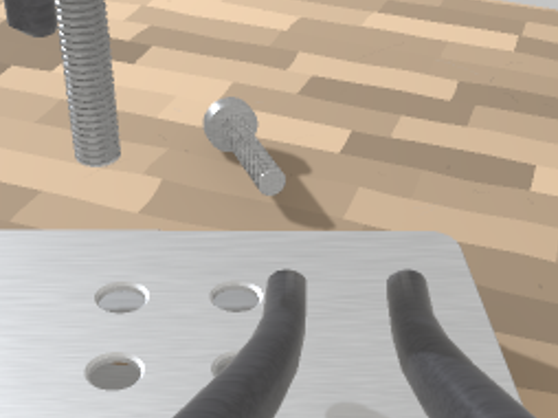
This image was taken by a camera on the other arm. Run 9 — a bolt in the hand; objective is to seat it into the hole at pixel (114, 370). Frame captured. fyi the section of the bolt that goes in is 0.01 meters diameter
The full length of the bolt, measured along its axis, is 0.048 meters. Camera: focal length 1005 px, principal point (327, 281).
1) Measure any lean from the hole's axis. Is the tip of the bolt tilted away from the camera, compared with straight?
Yes

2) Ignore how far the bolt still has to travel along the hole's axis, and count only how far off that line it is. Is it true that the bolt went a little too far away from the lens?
Yes

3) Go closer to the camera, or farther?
Closer.

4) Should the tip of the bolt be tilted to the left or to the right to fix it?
The tip should be tilted to the left.

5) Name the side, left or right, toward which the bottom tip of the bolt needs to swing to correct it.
left

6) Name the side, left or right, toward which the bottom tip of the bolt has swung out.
right
